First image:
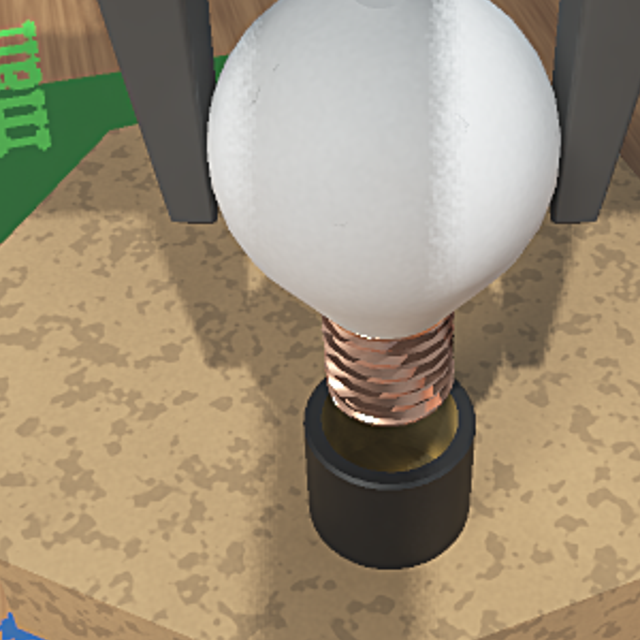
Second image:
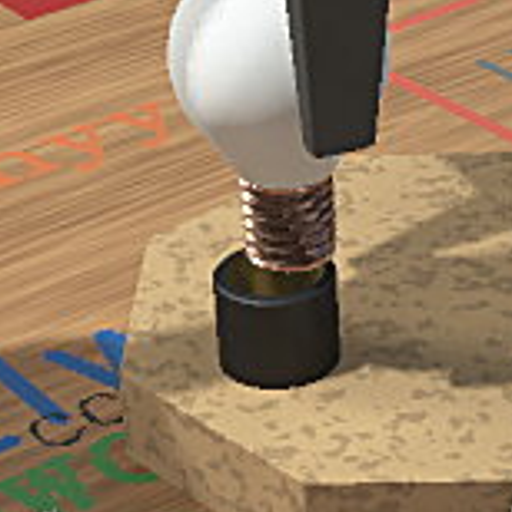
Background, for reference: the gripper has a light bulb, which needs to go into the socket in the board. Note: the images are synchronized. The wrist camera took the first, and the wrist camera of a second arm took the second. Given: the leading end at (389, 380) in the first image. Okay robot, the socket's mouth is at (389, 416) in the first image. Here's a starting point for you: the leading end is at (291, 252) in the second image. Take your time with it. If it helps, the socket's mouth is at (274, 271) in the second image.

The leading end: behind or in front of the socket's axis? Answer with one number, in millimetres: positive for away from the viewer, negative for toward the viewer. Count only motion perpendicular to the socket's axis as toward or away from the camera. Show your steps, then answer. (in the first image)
The first image: leading end at (389, 380), socket at (389, 416)
The second image: leading end at (291, 252), socket at (274, 271)
Let g be the gap along the axis, d the offset away from the first image's camera, and s the offset to the right in the first image
s ≈ 0.0 mm
In the first image it looks 3.9 mm out along the axis: 0.63 g + 0.77 d = 3.9
In the second image it looks 2.7 mm across the axis (right is positive): 0.95 d + 0.31 s = 2.7
Solving: g = 2.7 mm, d = 2.8 mm
=> 2.8

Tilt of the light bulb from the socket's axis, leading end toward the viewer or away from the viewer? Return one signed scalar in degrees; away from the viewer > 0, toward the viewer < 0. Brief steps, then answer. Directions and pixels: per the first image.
Leading end at (389, 380)
30 mm back along its center line: (384, 164)
If it were straight, that would be at (390, 165)
The difference has a component of 1.1 px away from the viewer
At about 6.91 px/mm, that's 1.1 / 6.91 = 0.2 mm
Its upper end leans asin(0.2 / 30) = 0° that way
=> 0

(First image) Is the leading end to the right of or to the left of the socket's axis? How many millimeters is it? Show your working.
Leading end at (389, 380), socket at (389, 416)
Gap along the axis ≈ 2.6 mm
Pushed straight in, it lands at (389, 395)
Its miss has a component of 0.2 px to the left
Scale that way ≈ 9.23 px/mm
Offset = 0.2 / 9.23 = 0.0 mm
=> 0.0 mm

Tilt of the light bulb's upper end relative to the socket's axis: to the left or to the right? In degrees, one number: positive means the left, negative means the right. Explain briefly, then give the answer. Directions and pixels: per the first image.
Leading end at (389, 380)
30 mm back along its center line: (384, 164)
If it were straight, that would be at (390, 165)
The difference has a component of 6.2 px to the left
At about 10.84 px/mm, that's 6.2 / 10.84 = 0.6 mm
Its upper end leans asin(0.6 / 30) = 1° that way, so its leading end points to the right
=> 1
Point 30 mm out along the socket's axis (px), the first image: (390, 207)
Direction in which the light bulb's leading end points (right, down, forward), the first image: [0.02, 0.75, 0.66]
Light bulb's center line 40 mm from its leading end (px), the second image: (276, 4)
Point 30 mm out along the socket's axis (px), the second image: (262, 90)
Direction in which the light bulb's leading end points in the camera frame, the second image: [0.05, 0.92, 0.40]
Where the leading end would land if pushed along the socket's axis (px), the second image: (292, 266)
